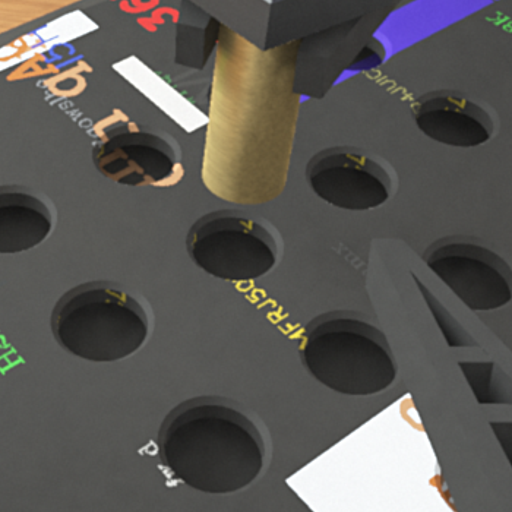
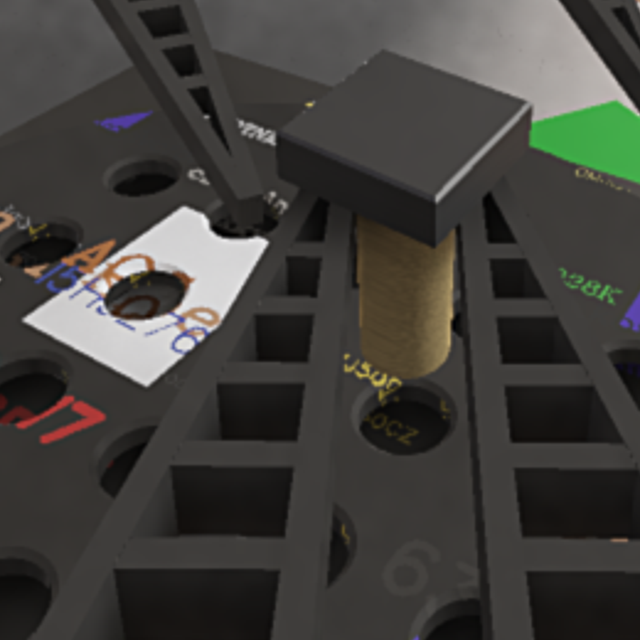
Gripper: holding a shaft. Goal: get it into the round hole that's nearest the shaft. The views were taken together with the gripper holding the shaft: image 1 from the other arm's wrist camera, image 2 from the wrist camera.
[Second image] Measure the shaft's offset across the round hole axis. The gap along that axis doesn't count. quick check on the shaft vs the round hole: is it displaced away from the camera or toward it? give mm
toward the camera, 0.9 mm

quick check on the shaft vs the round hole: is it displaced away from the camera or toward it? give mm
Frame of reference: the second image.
toward the camera, 0.9 mm

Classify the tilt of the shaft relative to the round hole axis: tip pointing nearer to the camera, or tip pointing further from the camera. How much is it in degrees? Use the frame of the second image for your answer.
6° further

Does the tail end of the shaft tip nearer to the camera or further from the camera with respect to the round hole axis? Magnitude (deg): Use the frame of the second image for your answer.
6° nearer

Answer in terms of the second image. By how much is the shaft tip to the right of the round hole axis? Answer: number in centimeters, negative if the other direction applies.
0.00
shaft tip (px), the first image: [243, 177]
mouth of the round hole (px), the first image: [234, 244]
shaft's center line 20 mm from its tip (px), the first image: [258, 79]
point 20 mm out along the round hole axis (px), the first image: [244, 163]
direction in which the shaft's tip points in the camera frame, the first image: [-0.03, 0.78, 0.62]
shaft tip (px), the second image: [405, 343]
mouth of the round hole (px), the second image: [404, 413]
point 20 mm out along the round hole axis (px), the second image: [405, 319]
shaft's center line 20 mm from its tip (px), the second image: [405, 248]
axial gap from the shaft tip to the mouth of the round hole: 1.60 cm
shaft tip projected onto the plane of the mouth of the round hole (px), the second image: [404, 417]
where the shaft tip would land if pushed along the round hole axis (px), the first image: [236, 240]

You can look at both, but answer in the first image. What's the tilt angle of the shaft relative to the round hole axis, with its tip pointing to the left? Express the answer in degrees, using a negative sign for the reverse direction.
1
